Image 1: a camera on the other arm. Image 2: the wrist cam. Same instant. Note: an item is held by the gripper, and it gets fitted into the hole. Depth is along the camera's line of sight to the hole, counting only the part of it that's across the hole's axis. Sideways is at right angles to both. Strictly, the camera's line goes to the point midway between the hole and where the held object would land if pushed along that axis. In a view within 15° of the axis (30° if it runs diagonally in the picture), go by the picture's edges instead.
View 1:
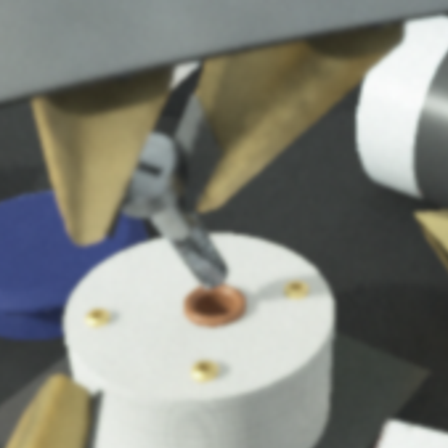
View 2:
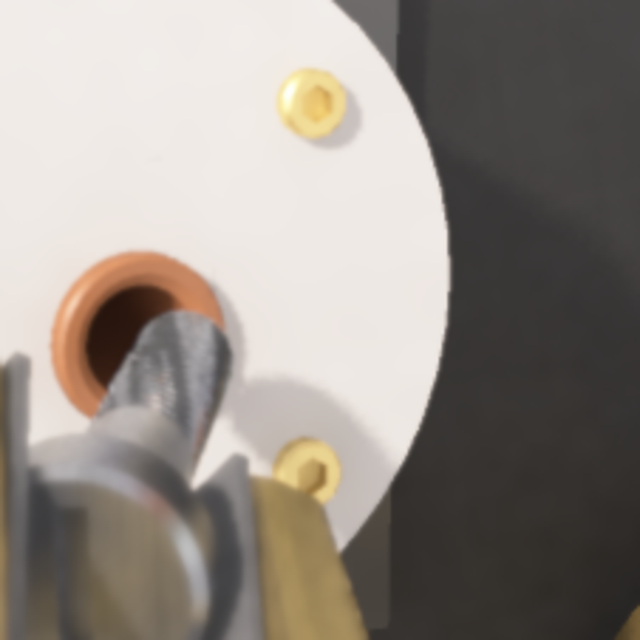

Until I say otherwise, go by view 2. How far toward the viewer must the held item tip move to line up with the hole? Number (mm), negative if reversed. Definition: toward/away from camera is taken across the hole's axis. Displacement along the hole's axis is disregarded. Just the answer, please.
0.3
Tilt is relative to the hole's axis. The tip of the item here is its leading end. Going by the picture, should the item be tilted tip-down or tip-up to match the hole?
tip-down
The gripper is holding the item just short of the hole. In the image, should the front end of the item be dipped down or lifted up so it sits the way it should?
down
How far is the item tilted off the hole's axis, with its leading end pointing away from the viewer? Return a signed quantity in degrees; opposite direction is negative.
25
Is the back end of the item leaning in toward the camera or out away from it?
toward
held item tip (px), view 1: (212, 273)
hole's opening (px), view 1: (214, 300)
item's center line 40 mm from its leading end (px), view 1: (149, 181)
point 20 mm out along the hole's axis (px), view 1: (209, 226)
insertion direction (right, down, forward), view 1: [0.04, 0.81, 0.58]
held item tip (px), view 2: (185, 357)
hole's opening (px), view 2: (144, 345)
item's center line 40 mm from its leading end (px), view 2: (91, 557)
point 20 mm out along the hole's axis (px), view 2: (247, 402)
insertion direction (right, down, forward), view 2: [-0.34, -0.03, 0.94]
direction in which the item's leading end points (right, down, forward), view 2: [0.19, -0.11, 0.98]
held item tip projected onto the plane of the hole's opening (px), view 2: (151, 339)
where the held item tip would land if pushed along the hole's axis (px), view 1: (214, 298)
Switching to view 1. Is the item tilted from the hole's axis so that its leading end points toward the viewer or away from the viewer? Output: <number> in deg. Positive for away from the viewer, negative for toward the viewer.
27
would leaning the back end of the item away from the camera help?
yes
